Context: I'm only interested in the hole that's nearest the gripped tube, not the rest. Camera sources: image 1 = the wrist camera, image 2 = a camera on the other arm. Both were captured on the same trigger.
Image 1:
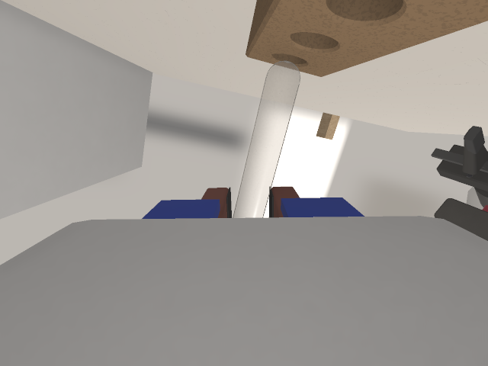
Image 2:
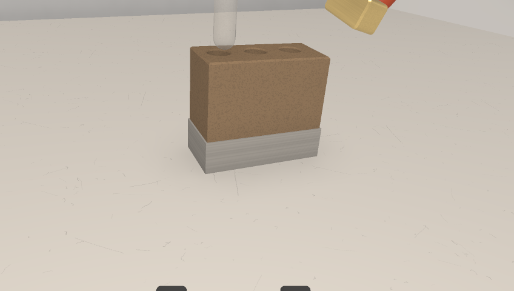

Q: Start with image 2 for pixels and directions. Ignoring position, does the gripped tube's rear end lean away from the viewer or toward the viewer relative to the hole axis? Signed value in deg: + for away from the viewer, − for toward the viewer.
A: 0
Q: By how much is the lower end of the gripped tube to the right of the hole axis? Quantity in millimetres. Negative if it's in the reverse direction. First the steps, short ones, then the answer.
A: Leading end at [223, 49], hole at [218, 52]
Gap along the axis ≈ 1.6 mm
Pushed straight in, it lands at [223, 51]
Its miss has a component of 5.4 px to the right
Scale that way ≈ 1.57 px/mm
Offset = 5.4 / 1.57 = 3.4 mm
Answer: 3.4
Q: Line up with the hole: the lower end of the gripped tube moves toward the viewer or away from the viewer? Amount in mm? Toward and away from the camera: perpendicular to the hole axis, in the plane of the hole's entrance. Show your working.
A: Image 2: leading end at [223, 49], hole at [218, 52]
Image 1: leading end at [287, 61], hole at [288, 60]
Let g be the gap along the axis, d the offset away from image 2's camera, and s the offset to the right in image 2
s ≈ 3.4 mm
In image 2 it looks 2.2 mm out along the axis: 0.97 g + 0.26 d = 2.2
In image 1 it looks -0.3 mm across the axis (right is positive): -0.83 d + 0.56 s = -0.3
Solving: g = 1.6 mm, d = 2.7 mm
Answer: 2.7 mm toward
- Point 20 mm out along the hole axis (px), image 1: [276, 109]
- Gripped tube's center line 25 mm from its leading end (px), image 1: [271, 124]
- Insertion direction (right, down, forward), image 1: [0.22, -0.94, -0.26]
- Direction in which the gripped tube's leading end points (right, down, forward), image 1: [0.22, -0.94, -0.26]
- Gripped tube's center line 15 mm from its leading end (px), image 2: [224, 25]
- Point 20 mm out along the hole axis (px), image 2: [219, 20]
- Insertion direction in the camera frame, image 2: [-0.08, 0.89, 0.46]
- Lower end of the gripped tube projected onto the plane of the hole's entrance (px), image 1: [288, 57]
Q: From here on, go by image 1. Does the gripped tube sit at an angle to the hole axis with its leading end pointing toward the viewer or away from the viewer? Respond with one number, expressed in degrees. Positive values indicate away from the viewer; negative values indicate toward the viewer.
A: 0
